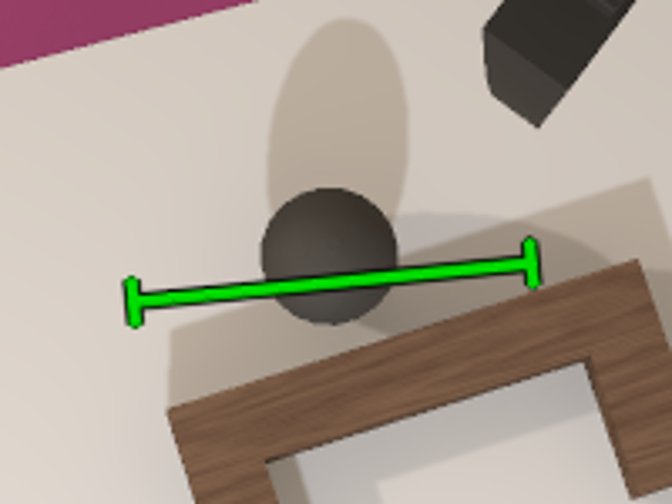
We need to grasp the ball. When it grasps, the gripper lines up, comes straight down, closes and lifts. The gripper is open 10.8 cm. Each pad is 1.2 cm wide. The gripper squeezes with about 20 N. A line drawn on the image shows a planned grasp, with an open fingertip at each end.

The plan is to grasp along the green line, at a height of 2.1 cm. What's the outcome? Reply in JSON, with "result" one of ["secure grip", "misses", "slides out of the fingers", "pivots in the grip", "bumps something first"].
{"result": "secure grip"}
